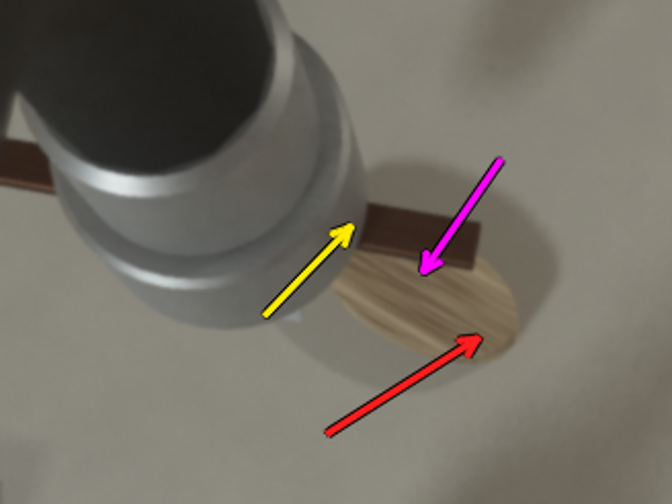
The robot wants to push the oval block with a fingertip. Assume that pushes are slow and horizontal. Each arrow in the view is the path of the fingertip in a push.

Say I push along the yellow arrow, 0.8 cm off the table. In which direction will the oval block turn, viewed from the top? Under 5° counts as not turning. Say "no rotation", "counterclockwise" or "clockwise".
clockwise
